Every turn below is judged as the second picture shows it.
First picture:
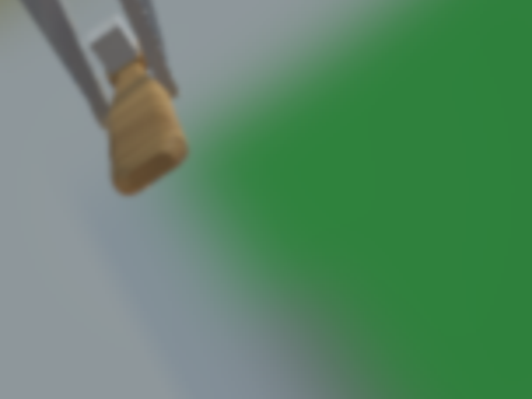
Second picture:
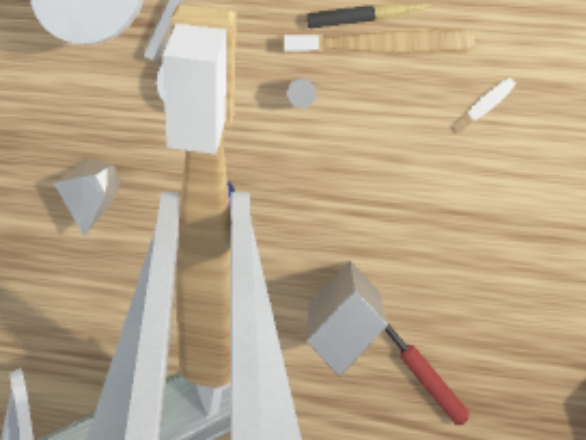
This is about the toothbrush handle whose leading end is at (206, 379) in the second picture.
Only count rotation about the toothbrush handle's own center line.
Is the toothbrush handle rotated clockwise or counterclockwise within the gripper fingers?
Clockwise

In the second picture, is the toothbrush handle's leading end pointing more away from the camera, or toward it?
Away
